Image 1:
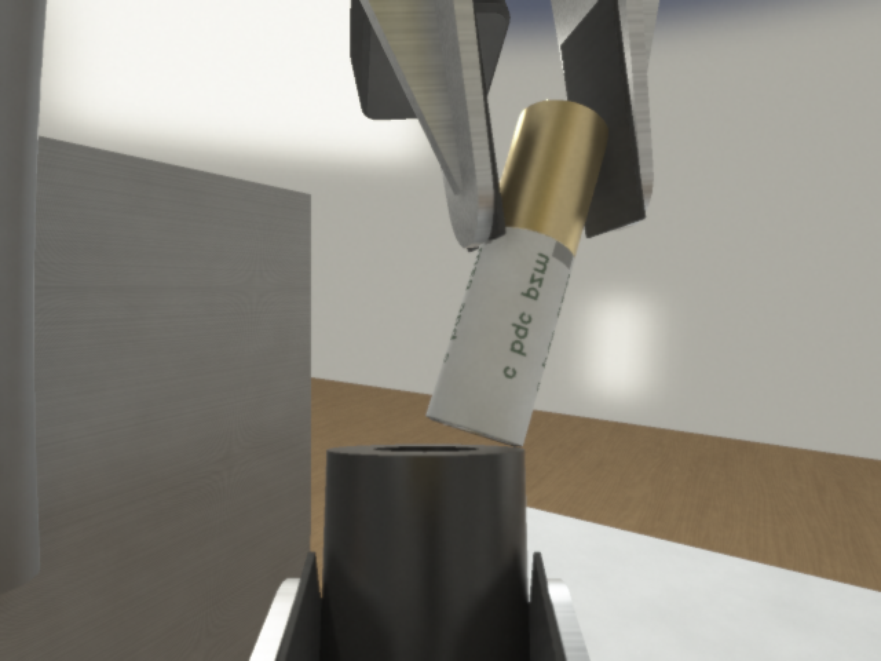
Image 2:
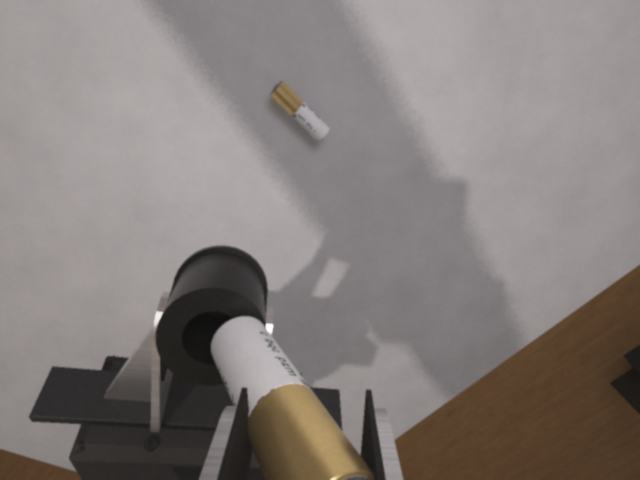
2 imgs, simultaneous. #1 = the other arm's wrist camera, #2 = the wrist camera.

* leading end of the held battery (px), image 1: [472, 433]
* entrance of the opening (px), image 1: [426, 448]
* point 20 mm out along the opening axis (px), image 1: [426, 308]
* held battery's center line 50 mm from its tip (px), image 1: [563, 127]
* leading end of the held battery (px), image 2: [239, 342]
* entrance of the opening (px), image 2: [212, 338]
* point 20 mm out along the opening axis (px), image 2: [203, 387]
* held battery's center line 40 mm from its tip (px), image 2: [309, 462]
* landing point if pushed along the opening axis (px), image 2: [239, 337]
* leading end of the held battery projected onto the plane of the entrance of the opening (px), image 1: [473, 448]
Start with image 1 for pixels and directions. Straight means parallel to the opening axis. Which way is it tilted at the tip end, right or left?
left
